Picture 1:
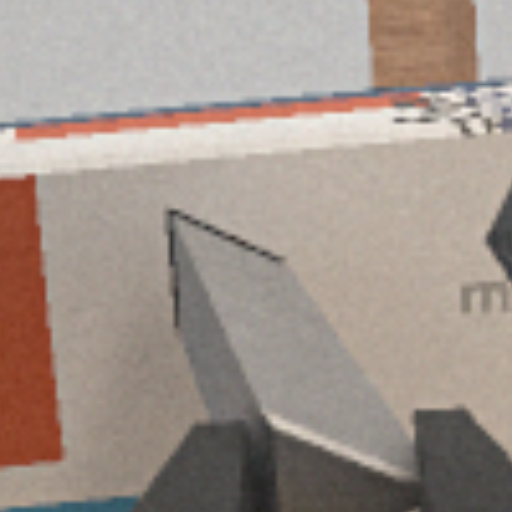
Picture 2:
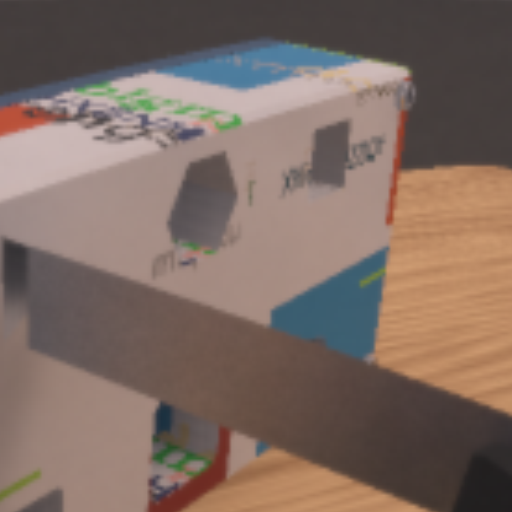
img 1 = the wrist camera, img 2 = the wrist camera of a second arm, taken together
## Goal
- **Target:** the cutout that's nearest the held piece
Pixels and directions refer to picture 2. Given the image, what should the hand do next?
It's lined up and straight, so push it straight in.
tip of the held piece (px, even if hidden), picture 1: (214, 274)
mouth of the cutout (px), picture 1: (209, 268)
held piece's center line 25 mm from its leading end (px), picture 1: (239, 324)
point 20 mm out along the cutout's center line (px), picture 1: (227, 305)
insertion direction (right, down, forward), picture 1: [-0.17, -0.17, 0.97]
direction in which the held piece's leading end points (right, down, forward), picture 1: [-0.17, -0.18, 0.97]
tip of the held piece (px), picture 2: (45, 287)
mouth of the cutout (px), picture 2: (25, 281)
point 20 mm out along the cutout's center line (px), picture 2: (133, 319)
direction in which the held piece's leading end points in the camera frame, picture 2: [-0.77, -0.34, 0.53]
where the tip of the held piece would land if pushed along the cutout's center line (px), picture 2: (26, 280)
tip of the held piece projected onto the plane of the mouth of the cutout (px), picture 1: (211, 268)
